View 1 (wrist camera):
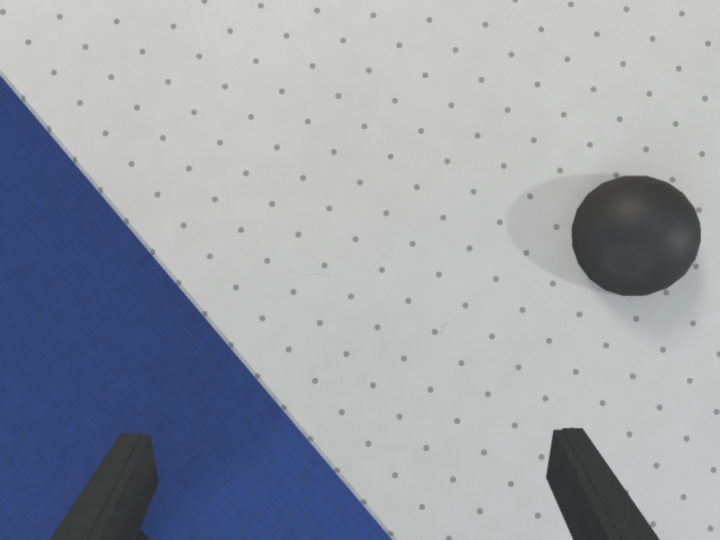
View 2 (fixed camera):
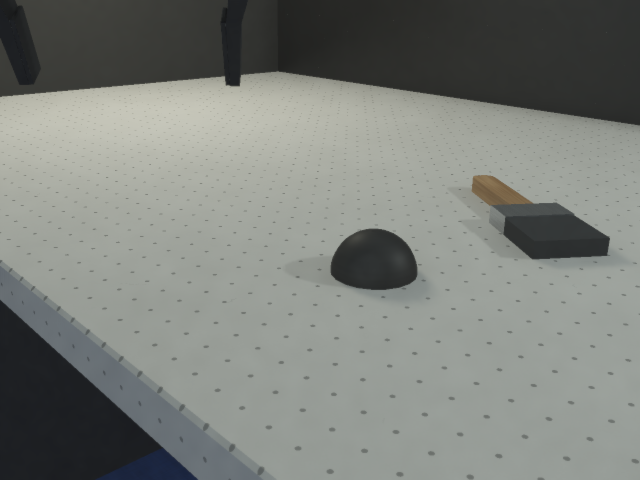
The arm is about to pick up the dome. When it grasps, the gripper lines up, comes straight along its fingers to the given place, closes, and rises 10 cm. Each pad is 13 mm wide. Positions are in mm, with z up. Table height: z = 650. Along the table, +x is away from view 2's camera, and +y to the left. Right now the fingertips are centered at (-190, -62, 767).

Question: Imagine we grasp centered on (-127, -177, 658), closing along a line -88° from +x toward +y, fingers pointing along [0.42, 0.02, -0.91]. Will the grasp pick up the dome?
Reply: Yes.
